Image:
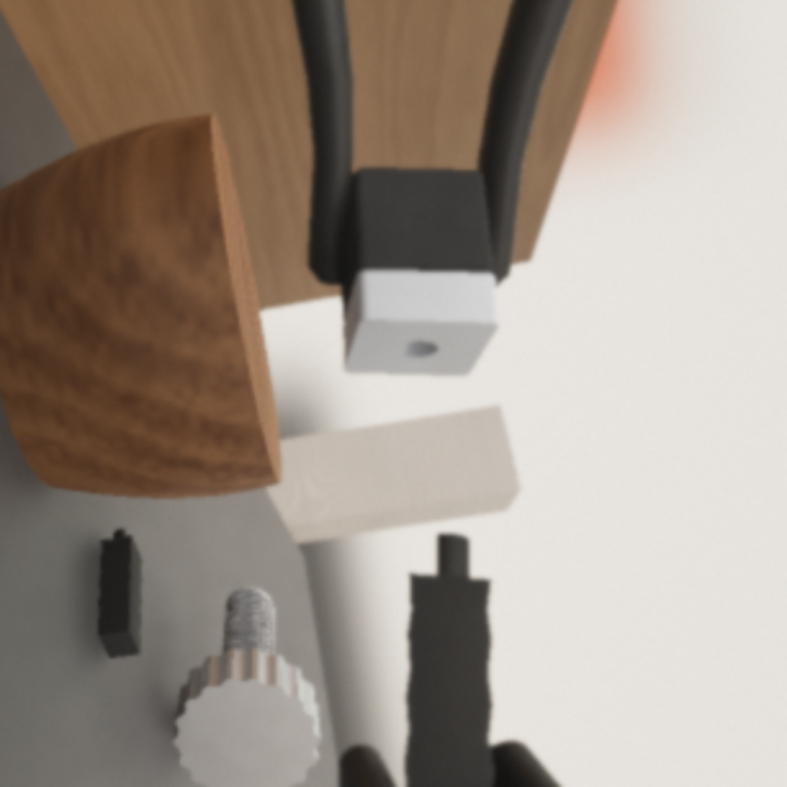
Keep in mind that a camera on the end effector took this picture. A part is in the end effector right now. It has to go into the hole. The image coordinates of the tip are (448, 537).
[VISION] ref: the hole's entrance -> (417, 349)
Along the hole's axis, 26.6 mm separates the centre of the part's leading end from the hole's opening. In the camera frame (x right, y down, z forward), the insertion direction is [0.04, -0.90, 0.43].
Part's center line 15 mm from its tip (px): (447, 665)
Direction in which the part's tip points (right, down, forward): [0.12, -0.90, 0.43]
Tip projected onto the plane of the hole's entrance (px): (433, 339)
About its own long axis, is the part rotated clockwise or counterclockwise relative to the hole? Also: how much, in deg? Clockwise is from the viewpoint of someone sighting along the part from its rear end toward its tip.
Unclear from this view: somewhere between 13° clockwise and 15° counterclockwise. A closer look or another angle would help.
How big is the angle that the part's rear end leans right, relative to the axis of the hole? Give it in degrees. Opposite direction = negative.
-5
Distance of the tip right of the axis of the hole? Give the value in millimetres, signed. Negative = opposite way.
2.1
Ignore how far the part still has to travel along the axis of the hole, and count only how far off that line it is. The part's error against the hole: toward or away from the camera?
Toward
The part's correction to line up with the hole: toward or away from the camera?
Away
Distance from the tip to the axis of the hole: 3.6 mm
